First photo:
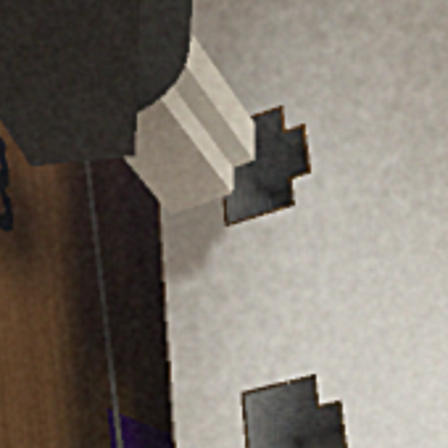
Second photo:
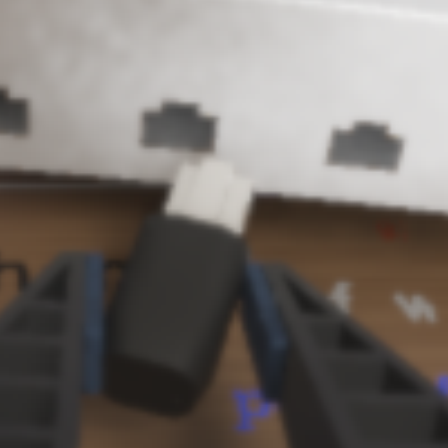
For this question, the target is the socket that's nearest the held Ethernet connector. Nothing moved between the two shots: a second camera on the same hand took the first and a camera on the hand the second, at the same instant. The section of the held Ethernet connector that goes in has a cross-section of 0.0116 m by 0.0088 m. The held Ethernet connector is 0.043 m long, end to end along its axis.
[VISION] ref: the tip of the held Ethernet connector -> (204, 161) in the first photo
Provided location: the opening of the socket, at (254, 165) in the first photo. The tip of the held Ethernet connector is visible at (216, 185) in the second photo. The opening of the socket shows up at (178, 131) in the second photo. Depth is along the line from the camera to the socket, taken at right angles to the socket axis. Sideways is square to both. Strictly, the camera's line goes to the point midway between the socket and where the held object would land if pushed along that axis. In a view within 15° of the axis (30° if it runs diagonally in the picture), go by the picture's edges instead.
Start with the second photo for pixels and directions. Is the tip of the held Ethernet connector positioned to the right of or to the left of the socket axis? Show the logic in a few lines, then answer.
Tip at (216, 185), socket at (178, 131)
Gap along the axis ≈ 12.9 mm
Pushed straight in, it lands at (218, 137)
Its miss has a component of 39.8 px to the right
Scale that way ≈ 5.85 px/mm
Offset = 39.8 / 5.85 = 6.8 mm
=> right
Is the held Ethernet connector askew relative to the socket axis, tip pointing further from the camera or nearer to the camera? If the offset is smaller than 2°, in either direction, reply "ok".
nearer
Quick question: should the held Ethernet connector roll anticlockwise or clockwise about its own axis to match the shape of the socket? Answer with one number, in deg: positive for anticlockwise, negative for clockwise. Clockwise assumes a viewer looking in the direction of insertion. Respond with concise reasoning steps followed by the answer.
Across its tip, its midline runs from (182, 177) to (251, 194)
Matched to the socket, that would run from (182, 177) to (251, 193)
So it's rolled about 1° clockwise
=> 1
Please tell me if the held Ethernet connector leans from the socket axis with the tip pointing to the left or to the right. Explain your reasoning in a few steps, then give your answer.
Tip at (216, 185)
30 mm back along its center line: (169, 319)
If it were straight, that would be at (211, 319)
The difference has a component of 41.8 px to the left
At about 6.92 px/mm, that's 41.8 / 6.92 = 6.0 mm
Its tail end leans asin(6.0 / 30) = 12° that way, so its tip points to the right
=> right
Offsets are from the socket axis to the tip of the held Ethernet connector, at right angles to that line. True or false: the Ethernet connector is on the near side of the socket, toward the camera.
False
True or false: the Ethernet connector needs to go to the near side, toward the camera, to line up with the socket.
True
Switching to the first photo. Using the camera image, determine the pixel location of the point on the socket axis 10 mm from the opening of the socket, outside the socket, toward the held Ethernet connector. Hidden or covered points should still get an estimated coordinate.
(216, 118)
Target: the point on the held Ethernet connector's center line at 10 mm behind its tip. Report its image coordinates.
(153, 93)
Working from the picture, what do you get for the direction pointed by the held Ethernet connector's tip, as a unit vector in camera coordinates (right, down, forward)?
[0.53, 0.53, 0.66]
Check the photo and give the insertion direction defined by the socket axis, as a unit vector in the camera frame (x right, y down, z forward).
[0.48, 0.37, 0.79]
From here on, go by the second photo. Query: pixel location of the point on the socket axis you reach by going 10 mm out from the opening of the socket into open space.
(175, 167)
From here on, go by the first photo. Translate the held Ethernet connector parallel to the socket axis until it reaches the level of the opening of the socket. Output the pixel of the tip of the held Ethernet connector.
(255, 220)
